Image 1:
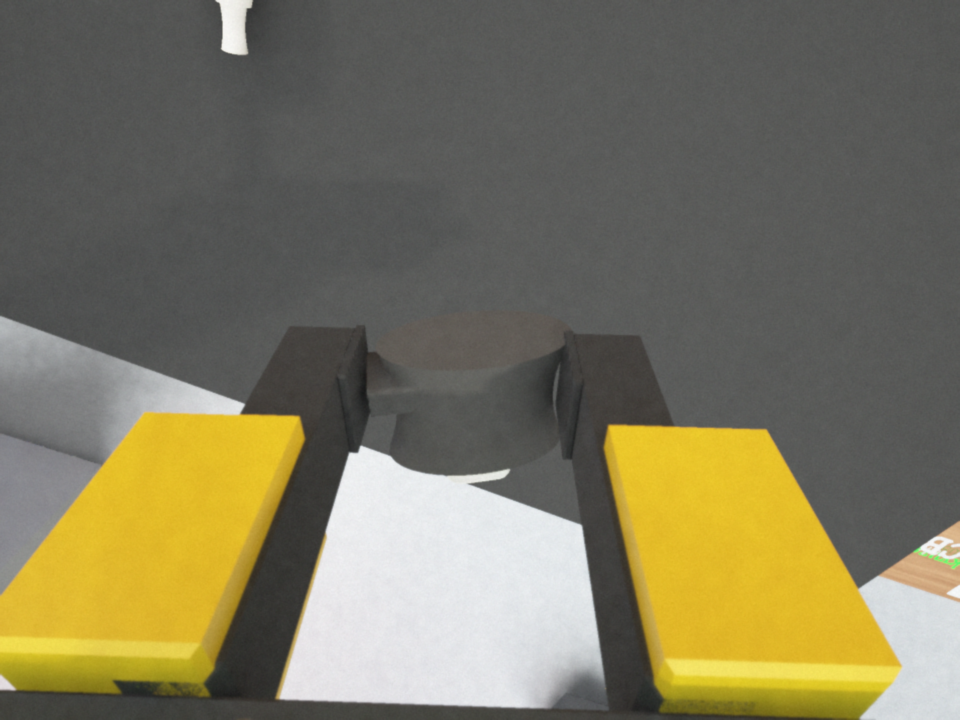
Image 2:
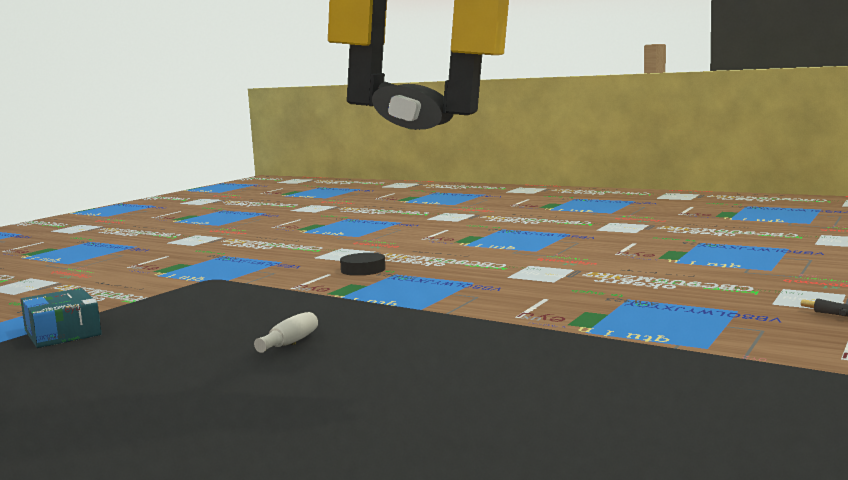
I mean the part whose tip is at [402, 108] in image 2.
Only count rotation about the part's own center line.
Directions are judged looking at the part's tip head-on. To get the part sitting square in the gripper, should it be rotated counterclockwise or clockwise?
counterclockwise
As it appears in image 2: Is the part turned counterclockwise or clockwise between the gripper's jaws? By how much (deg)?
clockwise, 11.9°
